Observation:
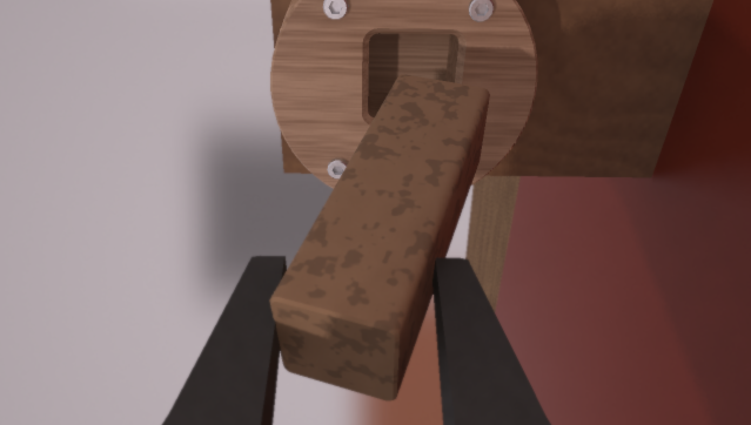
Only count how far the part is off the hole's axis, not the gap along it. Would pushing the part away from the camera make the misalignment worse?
Yes
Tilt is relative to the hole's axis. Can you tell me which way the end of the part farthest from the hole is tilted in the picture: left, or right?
Left
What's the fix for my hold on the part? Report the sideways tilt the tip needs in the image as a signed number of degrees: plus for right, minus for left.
-21°
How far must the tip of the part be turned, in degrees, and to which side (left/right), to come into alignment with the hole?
21 degrees, left
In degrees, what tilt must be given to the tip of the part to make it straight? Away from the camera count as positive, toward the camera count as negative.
+5°
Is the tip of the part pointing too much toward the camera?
Yes
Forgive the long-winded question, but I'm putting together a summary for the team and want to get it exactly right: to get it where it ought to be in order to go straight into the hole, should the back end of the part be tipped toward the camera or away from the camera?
Toward
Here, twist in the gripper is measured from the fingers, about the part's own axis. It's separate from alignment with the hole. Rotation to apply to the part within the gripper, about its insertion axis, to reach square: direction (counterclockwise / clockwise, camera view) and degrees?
clockwise, 2°
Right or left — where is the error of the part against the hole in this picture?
Right
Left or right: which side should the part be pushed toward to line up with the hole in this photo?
left
